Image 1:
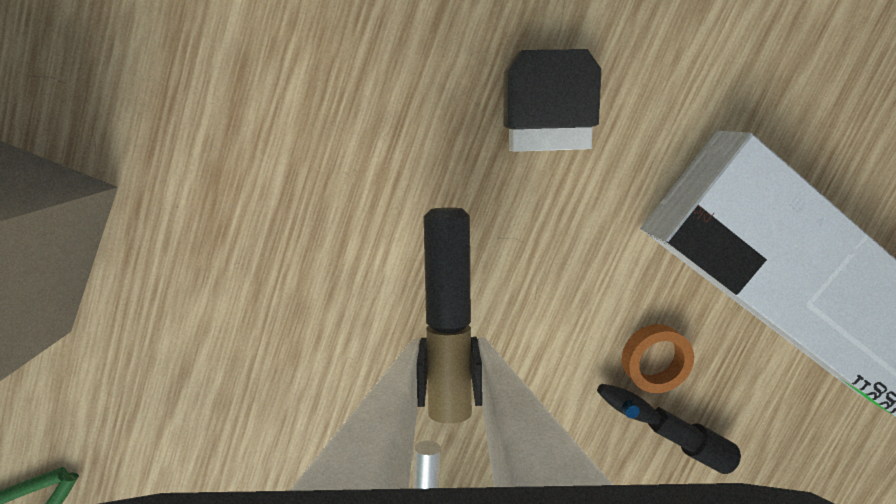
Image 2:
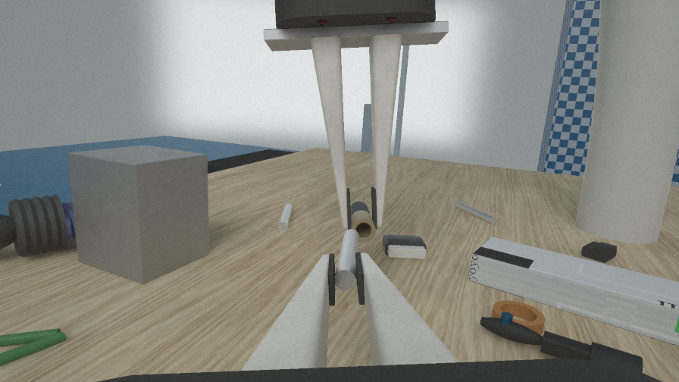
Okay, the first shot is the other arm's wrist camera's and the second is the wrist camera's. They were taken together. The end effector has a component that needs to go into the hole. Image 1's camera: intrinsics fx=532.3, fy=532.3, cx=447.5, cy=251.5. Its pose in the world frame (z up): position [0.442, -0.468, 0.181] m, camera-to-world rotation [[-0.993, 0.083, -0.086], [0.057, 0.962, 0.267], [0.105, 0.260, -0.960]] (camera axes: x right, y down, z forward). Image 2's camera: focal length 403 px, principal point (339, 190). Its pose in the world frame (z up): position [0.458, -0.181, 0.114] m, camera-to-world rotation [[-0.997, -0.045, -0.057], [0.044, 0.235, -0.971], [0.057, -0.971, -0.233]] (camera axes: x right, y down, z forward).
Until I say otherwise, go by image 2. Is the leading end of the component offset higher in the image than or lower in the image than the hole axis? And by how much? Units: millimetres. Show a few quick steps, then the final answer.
Tip at (351, 236), hole at (363, 230)
Gap along the axis ≈ 10.8 mm
Pushed straight in, it lands at (351, 231)
Its miss has a component of 0.8 px toward the bottom of the picture
Scale that way ≈ 1.85 px/mm
Offset = 0.8 / 1.85 = 0.4 mm
=> lower, 0.4 mm
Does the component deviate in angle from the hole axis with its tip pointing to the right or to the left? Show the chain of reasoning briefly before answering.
Tip at (351, 236)
50 mm back along its center line: (346, 272)
If it were straight, that would be at (355, 269)
The difference has a component of 9.2 px to the left
At about 2.65 px/mm, that's 9.2 / 2.65 = 3.5 mm
Its back end leans asin(3.5 / 50) = 4° that way, so its tip points to the right
=> right
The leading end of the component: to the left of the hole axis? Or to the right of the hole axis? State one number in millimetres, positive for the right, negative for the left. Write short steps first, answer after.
Tip at (351, 236), hole at (363, 230)
Gap along the axis ≈ 10.8 mm
Pushed straight in, it lands at (351, 231)
Its miss has a component of 12.7 px to the left
Scale that way ≈ 1.9 px/mm
Offset = 12.7 / 1.9 = 6.7 mm
=> -6.7
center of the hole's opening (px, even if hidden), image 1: (450, 413)
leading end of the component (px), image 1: (427, 447)
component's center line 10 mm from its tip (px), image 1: (426, 478)
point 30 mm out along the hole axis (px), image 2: (367, 246)
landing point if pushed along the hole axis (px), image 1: (426, 413)
